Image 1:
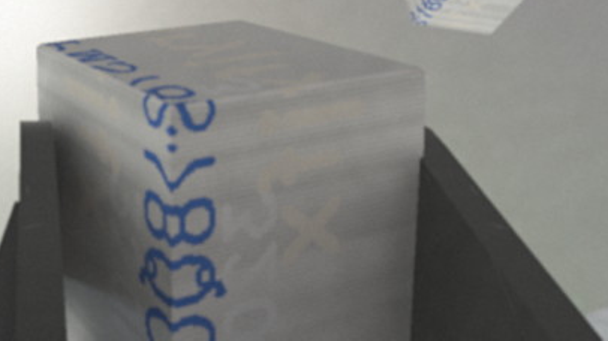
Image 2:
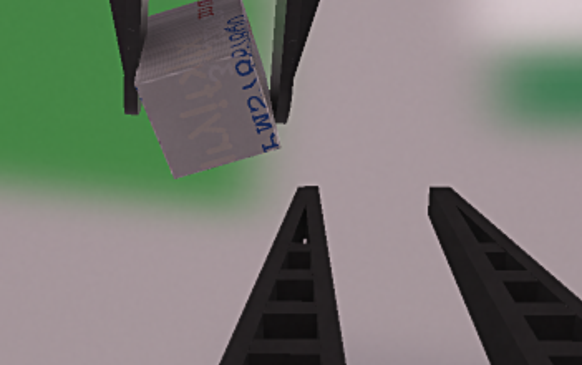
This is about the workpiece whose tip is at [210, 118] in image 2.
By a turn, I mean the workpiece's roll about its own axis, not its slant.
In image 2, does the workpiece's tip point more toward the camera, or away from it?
Toward
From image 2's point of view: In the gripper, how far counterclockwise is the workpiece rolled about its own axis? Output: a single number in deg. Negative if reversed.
22
